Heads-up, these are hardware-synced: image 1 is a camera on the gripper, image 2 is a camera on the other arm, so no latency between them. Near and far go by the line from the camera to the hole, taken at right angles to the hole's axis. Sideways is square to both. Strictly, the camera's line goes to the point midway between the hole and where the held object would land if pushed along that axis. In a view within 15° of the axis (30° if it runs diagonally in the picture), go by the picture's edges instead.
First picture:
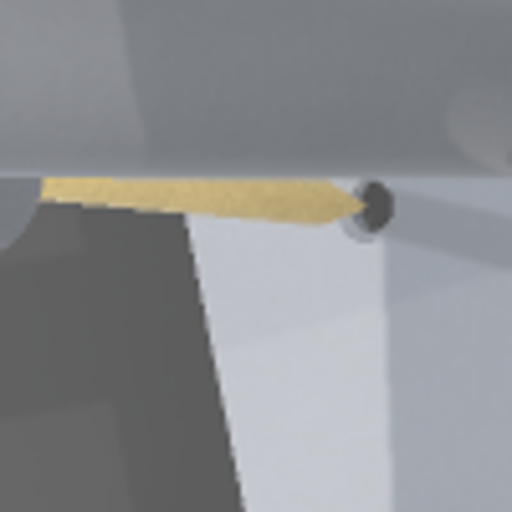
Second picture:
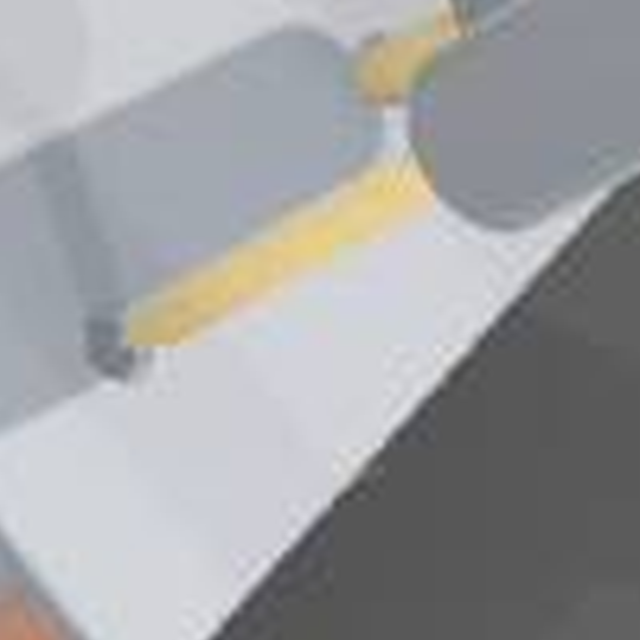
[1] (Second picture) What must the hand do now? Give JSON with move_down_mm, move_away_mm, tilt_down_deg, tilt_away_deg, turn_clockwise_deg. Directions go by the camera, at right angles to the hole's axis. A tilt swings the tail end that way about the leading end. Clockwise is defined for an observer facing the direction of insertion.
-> {"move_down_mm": 0.0, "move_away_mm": 0.0, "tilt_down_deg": 2, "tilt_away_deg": 4, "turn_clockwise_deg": 0}
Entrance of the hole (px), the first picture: (364, 206)
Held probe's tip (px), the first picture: (362, 206)
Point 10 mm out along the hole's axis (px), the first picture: (266, 206)
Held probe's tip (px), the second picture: (119, 344)
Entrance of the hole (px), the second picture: (118, 344)
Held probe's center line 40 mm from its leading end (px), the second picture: (527, 114)
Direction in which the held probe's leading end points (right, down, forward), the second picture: [-0.52, 0.30, 0.80]
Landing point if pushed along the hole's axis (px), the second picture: (118, 345)
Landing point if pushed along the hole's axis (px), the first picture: (364, 206)
